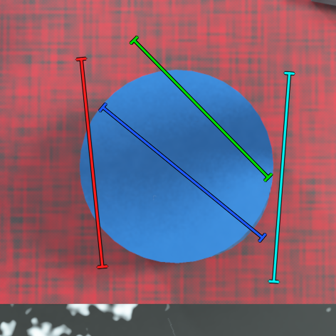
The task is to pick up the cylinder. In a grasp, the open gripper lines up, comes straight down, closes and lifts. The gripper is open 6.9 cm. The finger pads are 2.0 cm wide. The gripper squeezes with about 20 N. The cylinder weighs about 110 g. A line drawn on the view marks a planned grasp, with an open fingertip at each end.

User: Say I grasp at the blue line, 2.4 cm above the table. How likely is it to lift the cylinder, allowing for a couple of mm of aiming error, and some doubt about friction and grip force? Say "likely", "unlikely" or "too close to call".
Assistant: likely
